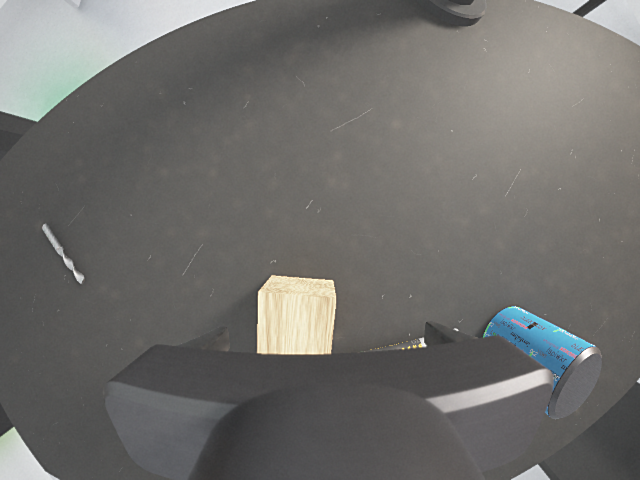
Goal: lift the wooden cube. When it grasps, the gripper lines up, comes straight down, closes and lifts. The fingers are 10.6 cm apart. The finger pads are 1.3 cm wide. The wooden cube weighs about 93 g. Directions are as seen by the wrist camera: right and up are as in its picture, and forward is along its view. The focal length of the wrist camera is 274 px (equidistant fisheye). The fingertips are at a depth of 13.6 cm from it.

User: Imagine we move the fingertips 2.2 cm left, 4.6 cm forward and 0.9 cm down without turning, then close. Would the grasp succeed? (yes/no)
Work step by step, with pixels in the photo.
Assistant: Open fingertips: [221, 326] and [370, 325]
Their height above the table: 5.7 cm
Way in: clear.
Between the pads: nothing. They close 0.3 cm short of it.
Answer: no

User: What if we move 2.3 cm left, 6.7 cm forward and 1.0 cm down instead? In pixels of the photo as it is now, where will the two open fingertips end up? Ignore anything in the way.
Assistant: [229, 318] and [364, 317]

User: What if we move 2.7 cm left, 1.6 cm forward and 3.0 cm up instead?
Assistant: [193, 277] and [372, 275]

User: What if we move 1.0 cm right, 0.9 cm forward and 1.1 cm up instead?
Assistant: [248, 315] and [435, 308]

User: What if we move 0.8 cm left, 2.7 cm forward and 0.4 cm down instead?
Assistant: [230, 328] and [396, 325]
